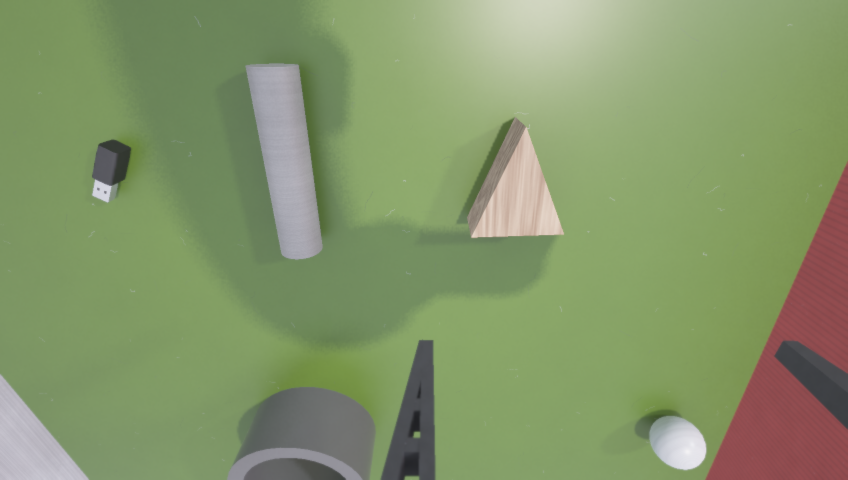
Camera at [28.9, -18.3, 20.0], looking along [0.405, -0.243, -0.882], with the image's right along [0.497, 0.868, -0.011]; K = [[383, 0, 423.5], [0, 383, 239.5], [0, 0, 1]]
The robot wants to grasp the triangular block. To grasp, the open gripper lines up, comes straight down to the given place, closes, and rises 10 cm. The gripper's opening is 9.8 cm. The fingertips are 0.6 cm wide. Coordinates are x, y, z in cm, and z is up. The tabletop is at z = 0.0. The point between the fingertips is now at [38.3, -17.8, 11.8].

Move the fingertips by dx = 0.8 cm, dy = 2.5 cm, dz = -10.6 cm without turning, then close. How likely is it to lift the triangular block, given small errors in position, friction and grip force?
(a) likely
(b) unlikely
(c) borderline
c

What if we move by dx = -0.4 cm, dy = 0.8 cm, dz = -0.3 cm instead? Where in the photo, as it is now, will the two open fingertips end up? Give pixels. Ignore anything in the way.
[450, 322] and [799, 323]
